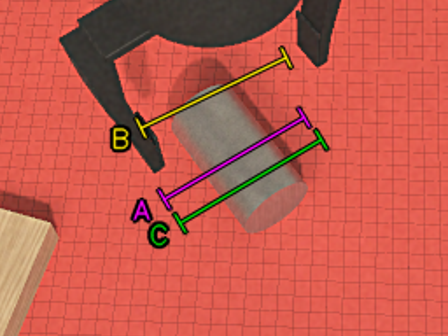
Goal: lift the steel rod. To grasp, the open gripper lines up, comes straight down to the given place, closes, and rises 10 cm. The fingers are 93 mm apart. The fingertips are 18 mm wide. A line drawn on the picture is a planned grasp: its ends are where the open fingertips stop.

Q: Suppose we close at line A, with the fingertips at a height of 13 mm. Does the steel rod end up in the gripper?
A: Yes
